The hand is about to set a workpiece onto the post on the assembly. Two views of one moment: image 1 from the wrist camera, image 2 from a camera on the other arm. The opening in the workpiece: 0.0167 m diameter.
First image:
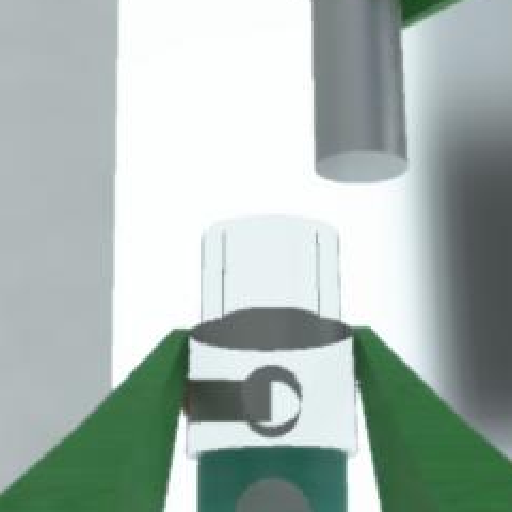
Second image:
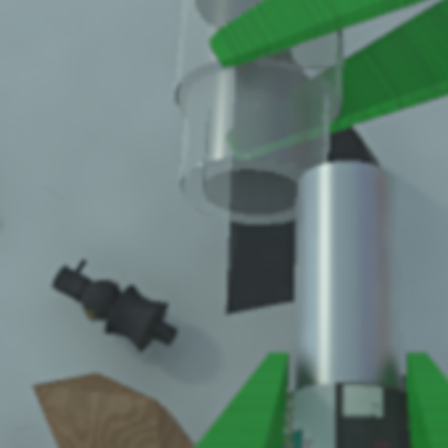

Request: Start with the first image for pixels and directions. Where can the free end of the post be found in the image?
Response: [360, 168]
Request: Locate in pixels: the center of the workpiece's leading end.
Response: [270, 235]
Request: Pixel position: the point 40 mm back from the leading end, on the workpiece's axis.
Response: [272, 470]
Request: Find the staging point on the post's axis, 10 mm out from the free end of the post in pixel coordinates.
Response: [362, 227]
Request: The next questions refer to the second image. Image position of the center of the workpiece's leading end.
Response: [253, 192]
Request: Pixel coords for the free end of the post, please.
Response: [347, 186]
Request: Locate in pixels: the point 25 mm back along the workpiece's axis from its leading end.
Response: [260, 64]
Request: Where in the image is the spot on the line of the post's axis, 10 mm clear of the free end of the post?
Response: [347, 129]
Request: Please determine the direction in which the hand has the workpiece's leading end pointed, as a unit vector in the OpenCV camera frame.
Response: [-0.02, 0.89, -0.45]
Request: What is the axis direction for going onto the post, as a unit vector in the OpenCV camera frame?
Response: [0.00, 0.89, -0.45]
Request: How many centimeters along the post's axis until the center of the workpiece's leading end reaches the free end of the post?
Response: 0.65 cm
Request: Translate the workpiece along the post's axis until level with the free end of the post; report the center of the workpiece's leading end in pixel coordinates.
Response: [251, 228]
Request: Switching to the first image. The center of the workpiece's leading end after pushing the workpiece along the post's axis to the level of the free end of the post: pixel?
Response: [270, 200]
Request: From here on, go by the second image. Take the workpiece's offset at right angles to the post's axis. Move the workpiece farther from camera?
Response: No
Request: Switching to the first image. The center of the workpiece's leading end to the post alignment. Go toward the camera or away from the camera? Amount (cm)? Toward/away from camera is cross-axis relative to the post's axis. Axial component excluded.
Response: Toward, 1.50 cm
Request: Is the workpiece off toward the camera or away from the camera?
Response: away from the camera
